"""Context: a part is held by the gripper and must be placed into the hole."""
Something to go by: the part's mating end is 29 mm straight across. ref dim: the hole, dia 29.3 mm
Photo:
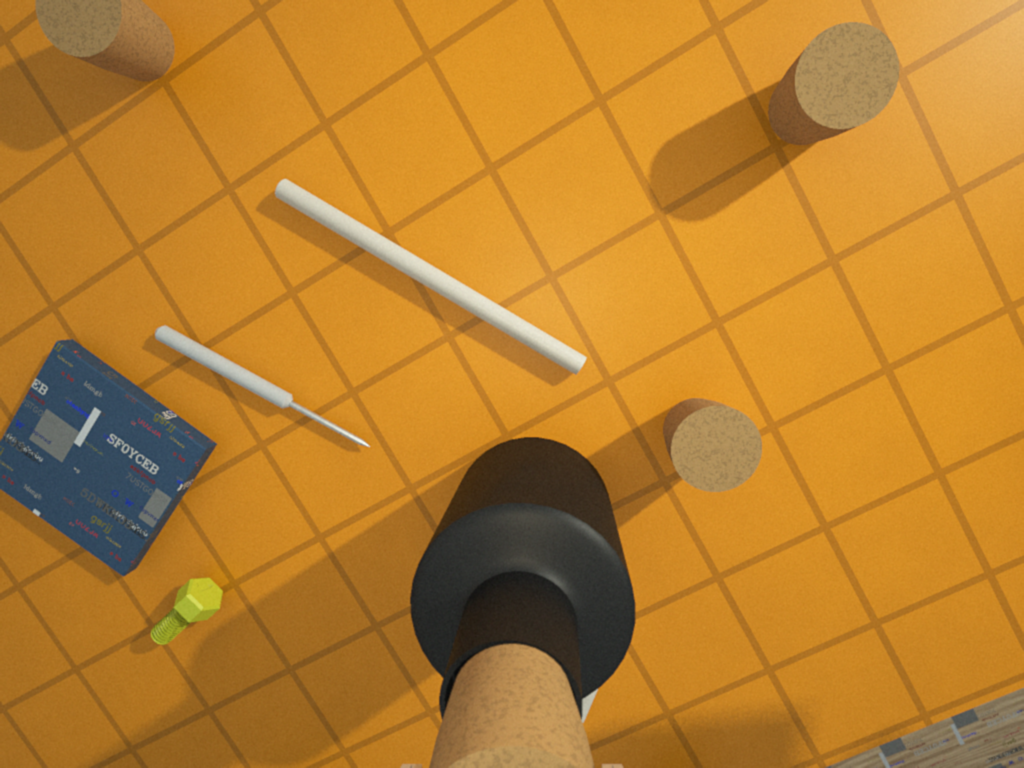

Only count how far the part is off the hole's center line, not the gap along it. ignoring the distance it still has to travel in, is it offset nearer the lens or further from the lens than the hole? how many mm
nearer the lens, 4.6 mm

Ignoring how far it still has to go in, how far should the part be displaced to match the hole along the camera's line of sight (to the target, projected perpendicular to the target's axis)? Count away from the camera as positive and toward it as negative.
+4.6 mm

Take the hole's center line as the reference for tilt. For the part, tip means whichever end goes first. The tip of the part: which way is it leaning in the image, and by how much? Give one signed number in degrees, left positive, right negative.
5°

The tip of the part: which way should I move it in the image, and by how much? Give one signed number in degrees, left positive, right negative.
-5°

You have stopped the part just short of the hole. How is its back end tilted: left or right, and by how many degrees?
Right, 5°
